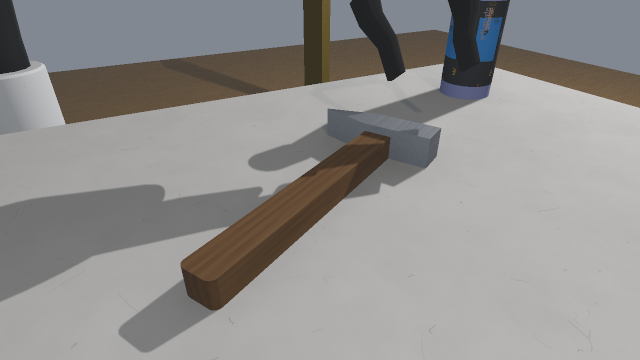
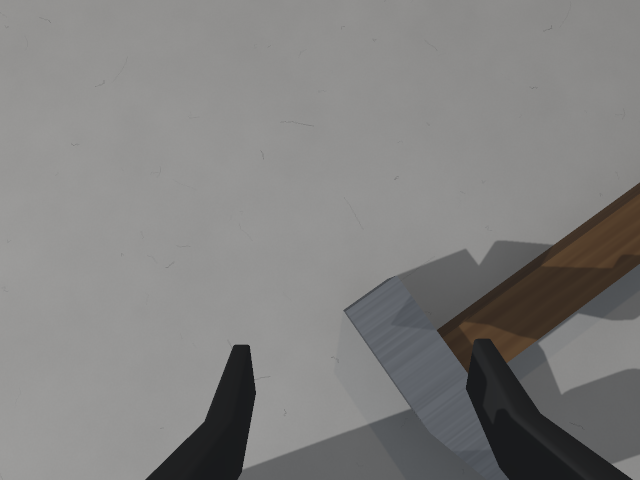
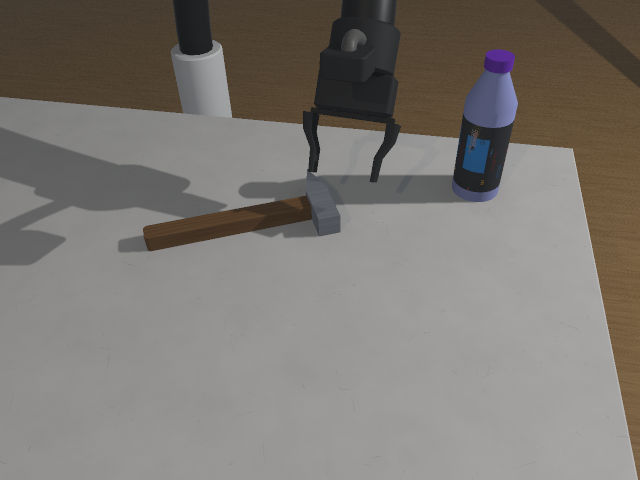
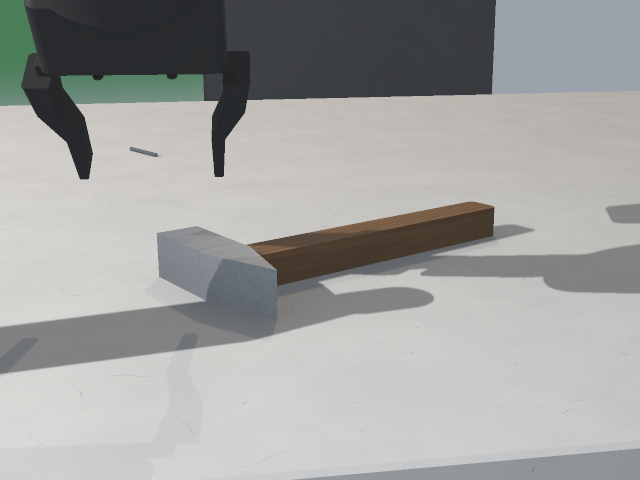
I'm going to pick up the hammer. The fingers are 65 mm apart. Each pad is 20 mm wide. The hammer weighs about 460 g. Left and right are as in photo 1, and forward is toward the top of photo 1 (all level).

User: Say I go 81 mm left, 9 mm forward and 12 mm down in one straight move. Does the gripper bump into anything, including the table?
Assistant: No.
